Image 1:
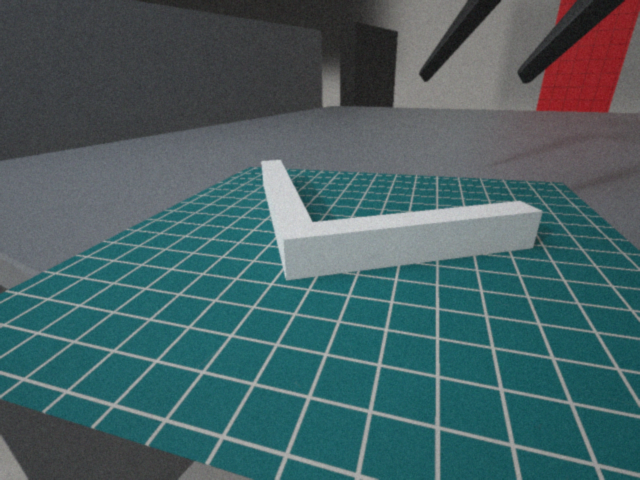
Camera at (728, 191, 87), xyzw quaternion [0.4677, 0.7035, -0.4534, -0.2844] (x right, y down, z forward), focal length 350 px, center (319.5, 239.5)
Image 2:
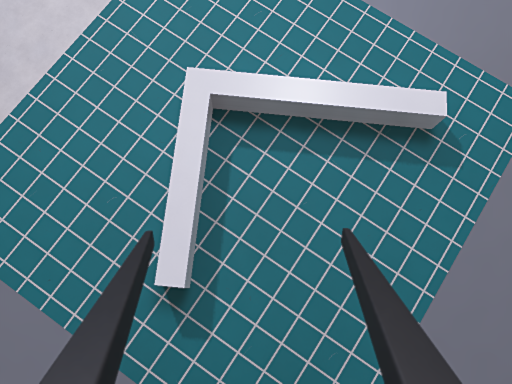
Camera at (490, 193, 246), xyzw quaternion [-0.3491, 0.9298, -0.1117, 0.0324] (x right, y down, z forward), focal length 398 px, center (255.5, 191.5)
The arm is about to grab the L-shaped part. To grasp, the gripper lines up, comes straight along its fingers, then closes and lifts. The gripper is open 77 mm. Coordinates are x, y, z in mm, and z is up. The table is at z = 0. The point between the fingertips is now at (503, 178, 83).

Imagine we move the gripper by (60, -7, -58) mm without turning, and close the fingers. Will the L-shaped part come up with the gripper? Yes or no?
No
